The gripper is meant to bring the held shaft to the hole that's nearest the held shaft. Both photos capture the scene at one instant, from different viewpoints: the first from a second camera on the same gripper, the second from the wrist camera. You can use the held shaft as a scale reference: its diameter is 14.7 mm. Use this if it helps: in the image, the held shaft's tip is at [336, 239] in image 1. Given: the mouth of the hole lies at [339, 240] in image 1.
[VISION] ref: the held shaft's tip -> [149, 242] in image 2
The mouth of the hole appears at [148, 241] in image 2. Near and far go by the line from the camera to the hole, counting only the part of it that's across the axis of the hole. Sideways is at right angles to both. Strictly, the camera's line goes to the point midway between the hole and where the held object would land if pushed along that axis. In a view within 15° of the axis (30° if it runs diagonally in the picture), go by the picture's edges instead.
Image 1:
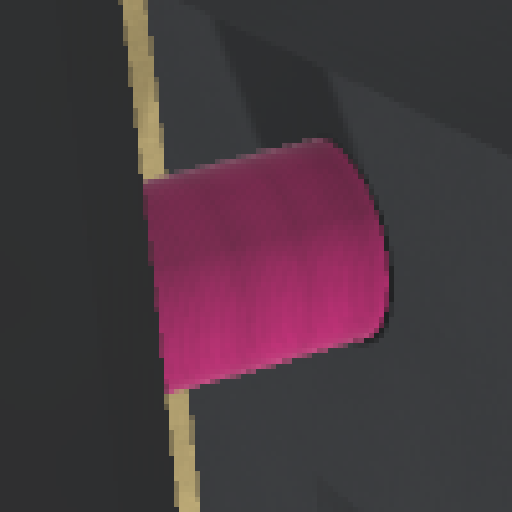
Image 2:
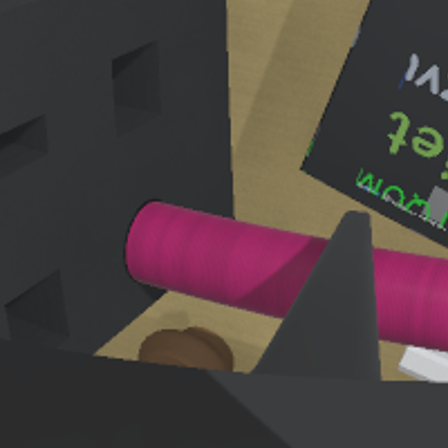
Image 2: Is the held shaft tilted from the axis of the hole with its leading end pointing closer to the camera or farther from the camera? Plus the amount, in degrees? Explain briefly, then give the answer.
If it were straight, the held shaft would be seen about 60° from end-on
It's seen about 60° from end-on
Its rear end leans 60 - 60 = 0°
So: 0°
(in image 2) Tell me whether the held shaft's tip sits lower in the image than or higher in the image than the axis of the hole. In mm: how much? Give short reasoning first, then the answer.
Leading end at [149, 242], hole at [148, 241]
Gap along the axis ≈ 0.2 mm
Pushed straight in, it lands at [148, 241]
Its miss has a component of 0.5 px down in the image
Scale that way ≈ 5.61 px/mm
Offset = 0.5 / 5.61 = 0.1 mm
So: 0.1 mm lower
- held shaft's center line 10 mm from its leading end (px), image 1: [211, 272]
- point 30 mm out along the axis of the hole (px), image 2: [309, 279]
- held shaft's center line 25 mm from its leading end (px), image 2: [282, 274]
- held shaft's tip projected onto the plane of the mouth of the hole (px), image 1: [339, 238]
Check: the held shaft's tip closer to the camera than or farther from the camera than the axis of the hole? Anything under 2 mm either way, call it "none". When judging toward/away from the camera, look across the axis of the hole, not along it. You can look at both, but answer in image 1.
none
